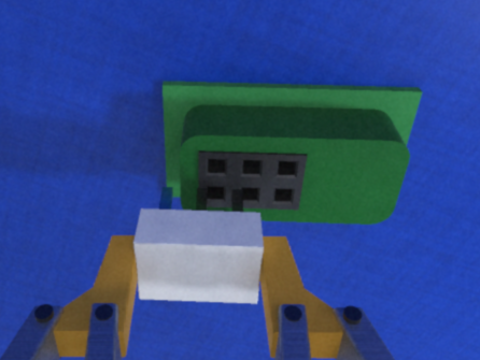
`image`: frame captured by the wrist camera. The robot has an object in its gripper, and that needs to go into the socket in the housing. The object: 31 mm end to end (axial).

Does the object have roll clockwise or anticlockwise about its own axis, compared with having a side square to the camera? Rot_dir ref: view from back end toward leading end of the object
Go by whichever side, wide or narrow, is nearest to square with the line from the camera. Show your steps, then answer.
Across its leading end, its midline runs from (163, 203) to (241, 206)
Square to the camera, that would run from (163, 202) to (241, 207)
So it's rolled about 2° anticlockwise
=> anticlockwise
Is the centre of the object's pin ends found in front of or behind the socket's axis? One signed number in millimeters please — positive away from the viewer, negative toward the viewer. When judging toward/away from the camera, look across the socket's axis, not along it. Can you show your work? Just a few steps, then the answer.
Leading end at (202, 205), socket at (250, 182)
Gap along the axis ≈ 2.7 mm
Pushed straight in, it lands at (202, 199)
Its miss has a component of 17.8 px away from the viewer
Scale that way ≈ 2.18 px/mm
Offset = 17.8 / 2.18 = 8.2 mm
=> 8.2
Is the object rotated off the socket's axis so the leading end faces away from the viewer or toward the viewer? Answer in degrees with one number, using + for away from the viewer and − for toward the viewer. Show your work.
If it were straight, the object would be seen about 42° from end-on
It's seen about 42° from end-on
Its back end leans 42 - 42 = 0°
=> 0
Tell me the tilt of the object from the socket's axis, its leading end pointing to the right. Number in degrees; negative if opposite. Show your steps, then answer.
Leading end at (202, 205)
30 mm back along its center line: (198, 272)
If it were straight, that would be at (198, 272)
The difference has a component of 0.0 px to the left
At about 3.33 px/mm, that's 0.0 / 3.33 = 0.0 mm
Its back end leans asin(0.0 / 30) = 0° that way
=> 0
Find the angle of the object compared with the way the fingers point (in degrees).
3
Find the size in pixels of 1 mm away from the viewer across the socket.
2.2
